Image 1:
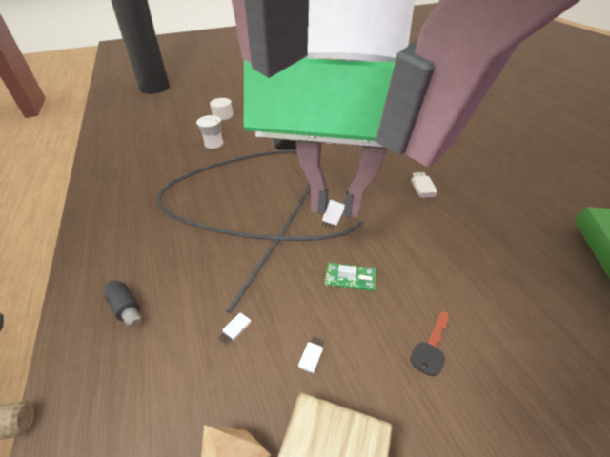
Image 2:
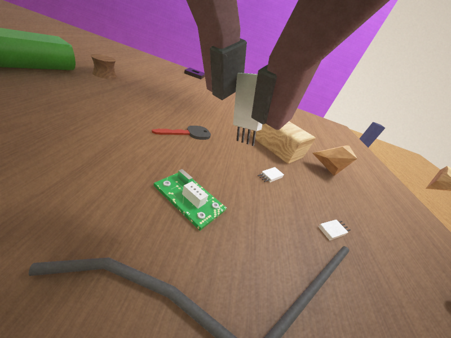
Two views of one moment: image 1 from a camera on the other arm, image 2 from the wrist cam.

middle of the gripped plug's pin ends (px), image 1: (327, 227)
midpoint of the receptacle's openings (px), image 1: (347, 269)
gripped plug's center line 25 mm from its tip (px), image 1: (337, 203)
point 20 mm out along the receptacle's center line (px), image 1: (349, 253)
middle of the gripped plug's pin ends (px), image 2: (245, 143)
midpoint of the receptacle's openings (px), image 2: (196, 190)
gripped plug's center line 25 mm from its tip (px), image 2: (253, 75)
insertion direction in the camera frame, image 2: [-0.29, 0.76, 0.58]
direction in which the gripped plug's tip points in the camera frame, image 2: [-0.07, 0.88, 0.47]
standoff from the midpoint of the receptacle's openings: 44.8 mm
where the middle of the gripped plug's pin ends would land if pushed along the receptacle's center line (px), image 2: (217, 212)
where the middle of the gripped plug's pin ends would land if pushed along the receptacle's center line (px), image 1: (325, 265)
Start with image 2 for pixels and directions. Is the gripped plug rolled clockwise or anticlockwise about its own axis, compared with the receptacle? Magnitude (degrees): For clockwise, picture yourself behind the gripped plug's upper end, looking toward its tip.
clockwise, 1°
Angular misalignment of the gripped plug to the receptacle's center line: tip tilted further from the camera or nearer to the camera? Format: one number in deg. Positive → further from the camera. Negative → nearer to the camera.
-8
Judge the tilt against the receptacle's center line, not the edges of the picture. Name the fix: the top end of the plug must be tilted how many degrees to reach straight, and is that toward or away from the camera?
8 degrees toward the camera
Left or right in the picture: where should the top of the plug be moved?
Right
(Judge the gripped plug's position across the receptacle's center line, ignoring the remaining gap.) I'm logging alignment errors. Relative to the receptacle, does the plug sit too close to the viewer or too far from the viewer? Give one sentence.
It sits too close to the viewer.
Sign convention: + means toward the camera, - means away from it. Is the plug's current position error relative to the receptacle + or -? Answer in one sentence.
The error is +.
